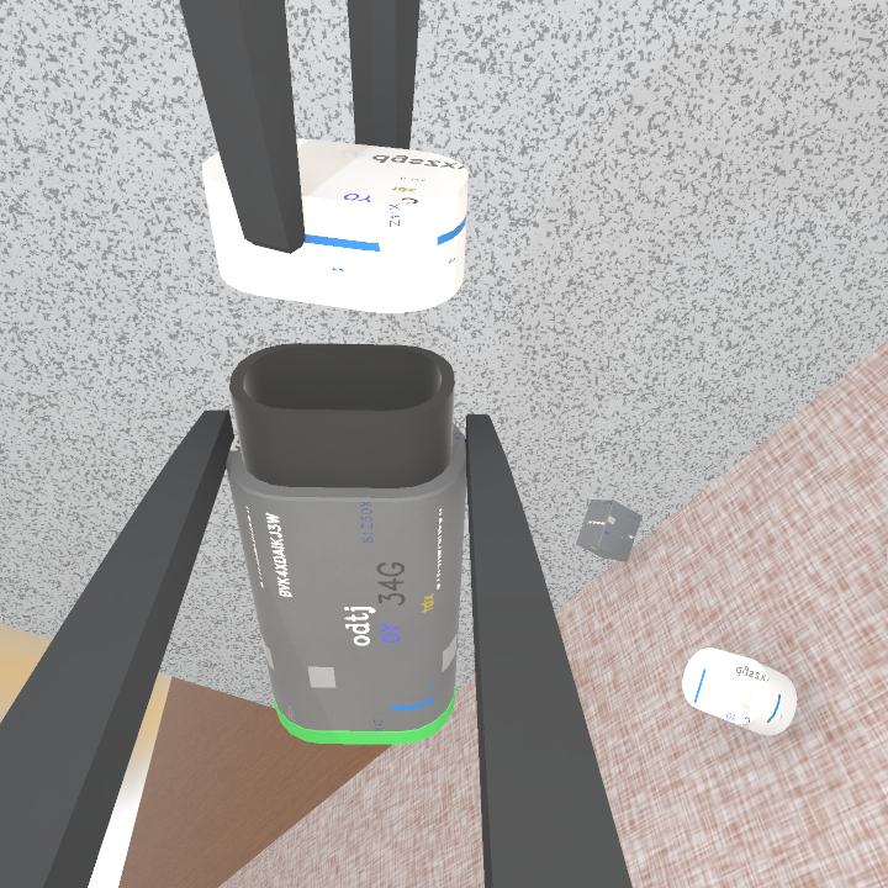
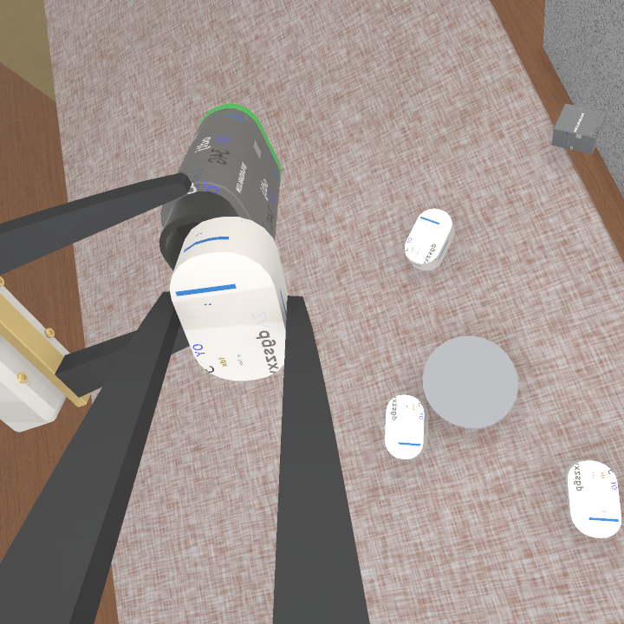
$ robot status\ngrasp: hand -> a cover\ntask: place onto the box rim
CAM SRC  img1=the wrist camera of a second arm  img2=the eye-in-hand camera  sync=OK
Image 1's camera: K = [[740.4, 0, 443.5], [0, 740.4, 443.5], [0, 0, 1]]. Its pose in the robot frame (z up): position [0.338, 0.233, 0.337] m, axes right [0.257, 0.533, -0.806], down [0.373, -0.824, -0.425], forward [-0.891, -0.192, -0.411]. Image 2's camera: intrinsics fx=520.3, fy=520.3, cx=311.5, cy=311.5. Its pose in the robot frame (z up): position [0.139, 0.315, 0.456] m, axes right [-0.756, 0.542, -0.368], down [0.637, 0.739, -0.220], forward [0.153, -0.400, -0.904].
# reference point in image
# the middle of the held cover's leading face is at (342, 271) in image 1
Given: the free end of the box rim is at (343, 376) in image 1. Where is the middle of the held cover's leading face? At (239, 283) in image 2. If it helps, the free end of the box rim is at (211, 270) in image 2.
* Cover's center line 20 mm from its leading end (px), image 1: (335, 175)
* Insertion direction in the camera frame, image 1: [-0.02, 0.78, 0.62]
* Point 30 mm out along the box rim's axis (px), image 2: (199, 320)
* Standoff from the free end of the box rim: 17.5 mm
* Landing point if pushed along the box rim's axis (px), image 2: (243, 256)
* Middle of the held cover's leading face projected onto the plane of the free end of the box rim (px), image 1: (347, 342)

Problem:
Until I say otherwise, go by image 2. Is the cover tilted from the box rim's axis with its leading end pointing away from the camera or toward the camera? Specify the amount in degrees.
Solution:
0.0 degrees

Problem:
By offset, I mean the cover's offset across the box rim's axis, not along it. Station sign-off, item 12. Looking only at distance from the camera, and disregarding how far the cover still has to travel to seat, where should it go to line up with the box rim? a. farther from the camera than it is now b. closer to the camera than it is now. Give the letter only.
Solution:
a

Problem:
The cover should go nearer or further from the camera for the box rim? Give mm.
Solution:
Further, 9.3 mm.

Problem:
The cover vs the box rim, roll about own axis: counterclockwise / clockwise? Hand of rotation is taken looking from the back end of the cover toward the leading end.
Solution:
Clockwise

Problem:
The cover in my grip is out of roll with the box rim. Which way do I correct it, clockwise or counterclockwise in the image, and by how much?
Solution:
Counterclockwise, by 14.7°.

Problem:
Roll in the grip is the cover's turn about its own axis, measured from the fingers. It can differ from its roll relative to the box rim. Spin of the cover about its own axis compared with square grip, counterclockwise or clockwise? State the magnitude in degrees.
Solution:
Counterclockwise, 11.7 degrees

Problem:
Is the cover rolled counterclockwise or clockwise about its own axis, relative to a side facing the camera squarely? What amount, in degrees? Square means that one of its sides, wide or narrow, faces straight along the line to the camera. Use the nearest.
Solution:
Counterclockwise, 21.5 degrees
